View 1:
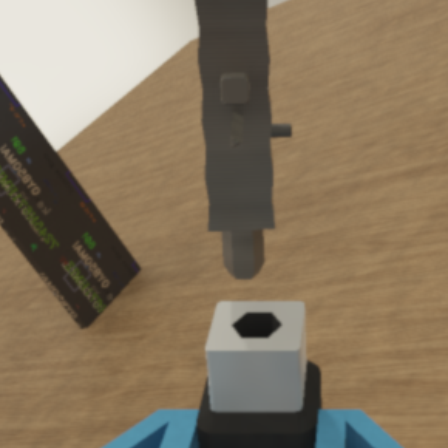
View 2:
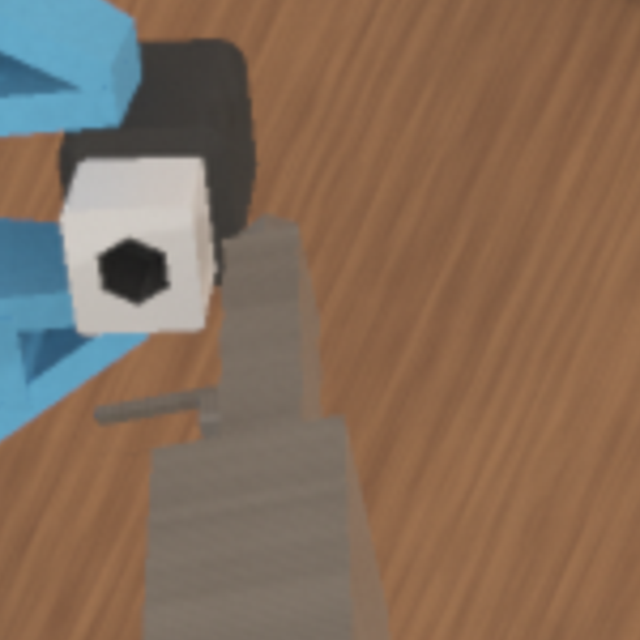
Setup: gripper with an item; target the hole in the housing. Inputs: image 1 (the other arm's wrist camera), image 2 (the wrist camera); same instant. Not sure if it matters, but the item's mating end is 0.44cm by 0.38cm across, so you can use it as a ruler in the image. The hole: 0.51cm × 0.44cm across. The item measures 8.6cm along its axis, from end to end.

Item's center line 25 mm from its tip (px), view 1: x=234, y=43
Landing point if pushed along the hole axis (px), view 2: x=271, y=233
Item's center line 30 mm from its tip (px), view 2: x=272, y=502

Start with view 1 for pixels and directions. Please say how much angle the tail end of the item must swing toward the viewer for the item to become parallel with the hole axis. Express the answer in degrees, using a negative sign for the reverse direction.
4
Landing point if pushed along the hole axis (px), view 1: x=244, y=275
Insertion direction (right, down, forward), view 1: [0.00, 0.91, 0.40]
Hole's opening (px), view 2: x=133, y=271

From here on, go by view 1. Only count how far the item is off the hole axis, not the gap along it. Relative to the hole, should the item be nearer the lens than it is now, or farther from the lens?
Nearer

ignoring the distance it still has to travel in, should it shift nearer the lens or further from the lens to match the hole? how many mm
nearer the lens, 9 mm

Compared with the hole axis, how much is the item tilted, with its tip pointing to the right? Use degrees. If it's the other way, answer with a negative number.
-1

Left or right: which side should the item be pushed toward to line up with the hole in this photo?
right

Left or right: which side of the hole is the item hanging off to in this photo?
left
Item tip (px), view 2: x=271, y=235
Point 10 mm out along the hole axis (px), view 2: x=112, y=351
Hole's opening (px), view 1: x=256, y=325
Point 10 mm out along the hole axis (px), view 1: x=251, y=235
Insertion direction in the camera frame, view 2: [-0.02, -0.49, 0.87]
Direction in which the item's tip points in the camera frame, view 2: [-0.09, -0.49, 0.87]

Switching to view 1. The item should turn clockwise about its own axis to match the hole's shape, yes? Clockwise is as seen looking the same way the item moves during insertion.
Yes

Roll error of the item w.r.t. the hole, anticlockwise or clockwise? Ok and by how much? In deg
Anticlockwise, 6 degrees
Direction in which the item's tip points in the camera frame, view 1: [0.00, 0.94, 0.33]
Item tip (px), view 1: x=244, y=273

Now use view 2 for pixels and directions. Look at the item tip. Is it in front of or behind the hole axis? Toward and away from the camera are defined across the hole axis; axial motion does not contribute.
In front

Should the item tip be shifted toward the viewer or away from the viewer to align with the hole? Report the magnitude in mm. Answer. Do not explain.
Away, 5 mm
